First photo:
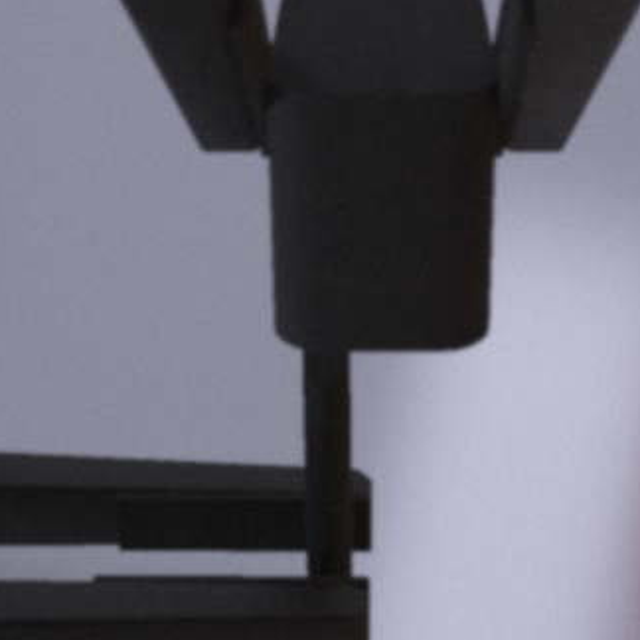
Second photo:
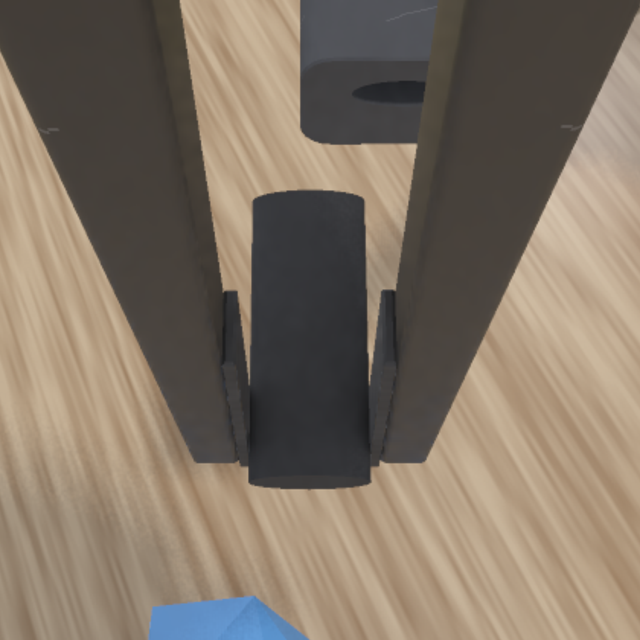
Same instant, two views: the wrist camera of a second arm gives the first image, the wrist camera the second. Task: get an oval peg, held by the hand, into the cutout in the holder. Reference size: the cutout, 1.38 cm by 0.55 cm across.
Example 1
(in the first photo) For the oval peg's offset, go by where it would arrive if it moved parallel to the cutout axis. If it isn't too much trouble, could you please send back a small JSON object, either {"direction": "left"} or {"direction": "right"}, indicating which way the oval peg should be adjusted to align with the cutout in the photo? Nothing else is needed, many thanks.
{"direction": "right"}
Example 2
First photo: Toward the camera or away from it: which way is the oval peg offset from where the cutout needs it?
Away
